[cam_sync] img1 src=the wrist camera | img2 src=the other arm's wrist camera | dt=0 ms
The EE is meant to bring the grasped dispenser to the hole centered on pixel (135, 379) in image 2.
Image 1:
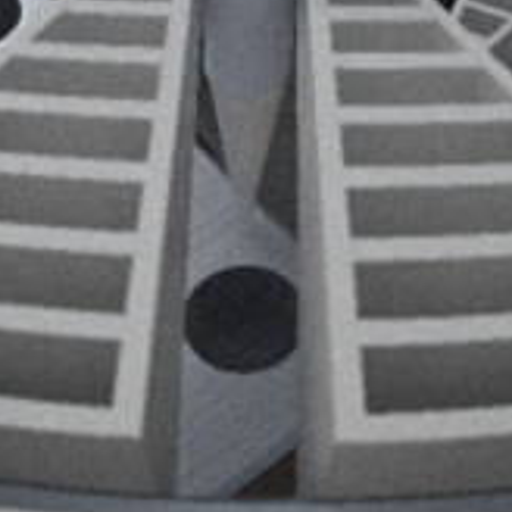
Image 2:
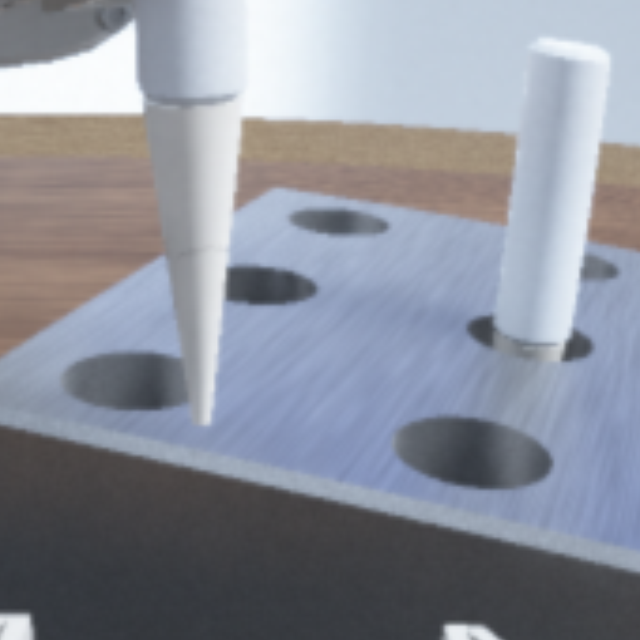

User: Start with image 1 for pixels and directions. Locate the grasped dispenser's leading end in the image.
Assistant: [244, 215]
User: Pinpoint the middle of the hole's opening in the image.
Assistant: [244, 318]
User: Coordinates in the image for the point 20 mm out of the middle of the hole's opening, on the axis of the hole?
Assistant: [234, 246]
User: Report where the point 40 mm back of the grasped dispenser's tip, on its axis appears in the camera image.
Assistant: [248, 25]
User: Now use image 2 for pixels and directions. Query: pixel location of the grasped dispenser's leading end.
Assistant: [201, 421]
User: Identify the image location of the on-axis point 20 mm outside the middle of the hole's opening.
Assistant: [139, 203]
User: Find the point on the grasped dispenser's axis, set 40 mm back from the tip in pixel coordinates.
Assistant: [190, 14]
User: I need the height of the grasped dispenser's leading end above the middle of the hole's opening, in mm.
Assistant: 1.6 mm
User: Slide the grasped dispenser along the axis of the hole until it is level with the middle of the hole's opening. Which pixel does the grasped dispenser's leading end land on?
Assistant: [200, 436]
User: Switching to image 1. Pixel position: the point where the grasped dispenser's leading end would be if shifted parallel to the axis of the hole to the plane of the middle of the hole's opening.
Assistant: [244, 220]
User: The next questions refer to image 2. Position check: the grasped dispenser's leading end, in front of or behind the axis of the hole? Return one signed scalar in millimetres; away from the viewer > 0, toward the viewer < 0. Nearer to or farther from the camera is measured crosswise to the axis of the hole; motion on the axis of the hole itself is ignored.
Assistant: -14.0
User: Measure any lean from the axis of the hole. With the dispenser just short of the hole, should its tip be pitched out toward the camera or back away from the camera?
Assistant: Out toward the camera
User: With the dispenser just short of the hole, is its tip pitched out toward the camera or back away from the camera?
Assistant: Back away from the camera
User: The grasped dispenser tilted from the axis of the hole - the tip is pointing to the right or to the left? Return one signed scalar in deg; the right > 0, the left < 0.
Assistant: 4
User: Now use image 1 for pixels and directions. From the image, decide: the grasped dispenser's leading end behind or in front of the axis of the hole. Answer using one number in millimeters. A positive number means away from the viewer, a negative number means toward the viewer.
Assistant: 15.5
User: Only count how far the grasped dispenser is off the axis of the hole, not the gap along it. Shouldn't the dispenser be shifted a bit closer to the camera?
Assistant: Yes
